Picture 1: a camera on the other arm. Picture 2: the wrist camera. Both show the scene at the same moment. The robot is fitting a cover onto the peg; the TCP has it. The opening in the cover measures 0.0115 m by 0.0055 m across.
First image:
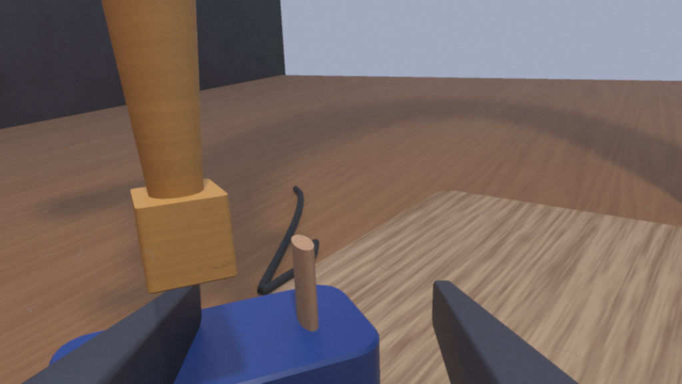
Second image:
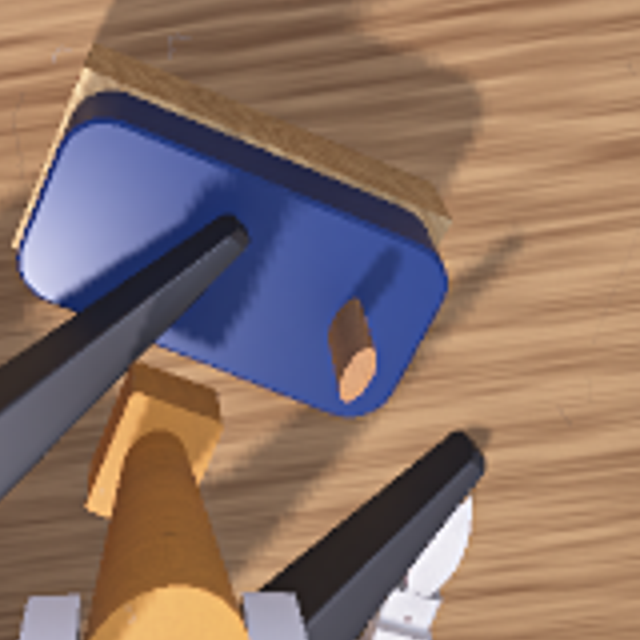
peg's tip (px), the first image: [302, 242]
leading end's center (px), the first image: [186, 268]
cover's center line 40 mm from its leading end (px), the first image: [156, 51]
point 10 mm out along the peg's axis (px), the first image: [299, 203]
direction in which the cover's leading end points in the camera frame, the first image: [0.08, 0.98, 0.20]
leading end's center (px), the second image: [152, 430]
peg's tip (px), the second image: [357, 375]
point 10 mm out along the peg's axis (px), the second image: [364, 402]
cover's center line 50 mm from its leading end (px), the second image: [158, 578]
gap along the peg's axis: 7.9 mm
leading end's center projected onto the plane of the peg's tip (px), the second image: [154, 408]
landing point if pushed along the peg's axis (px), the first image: [191, 305]

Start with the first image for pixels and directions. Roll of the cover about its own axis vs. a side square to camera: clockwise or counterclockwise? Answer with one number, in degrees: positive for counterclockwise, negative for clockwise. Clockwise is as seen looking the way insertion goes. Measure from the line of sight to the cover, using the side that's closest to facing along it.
5

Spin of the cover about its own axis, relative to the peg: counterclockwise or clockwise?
counterclockwise

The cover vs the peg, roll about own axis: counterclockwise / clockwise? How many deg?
counterclockwise, 2°

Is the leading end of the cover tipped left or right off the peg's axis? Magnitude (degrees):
right, 1°

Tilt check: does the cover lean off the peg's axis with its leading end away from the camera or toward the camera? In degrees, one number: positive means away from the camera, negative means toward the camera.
-6

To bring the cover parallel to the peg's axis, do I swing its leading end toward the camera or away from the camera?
away

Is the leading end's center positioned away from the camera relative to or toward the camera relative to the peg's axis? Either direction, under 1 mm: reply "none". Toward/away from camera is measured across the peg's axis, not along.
toward

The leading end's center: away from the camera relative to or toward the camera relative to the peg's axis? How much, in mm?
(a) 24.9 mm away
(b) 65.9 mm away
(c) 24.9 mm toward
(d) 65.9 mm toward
c
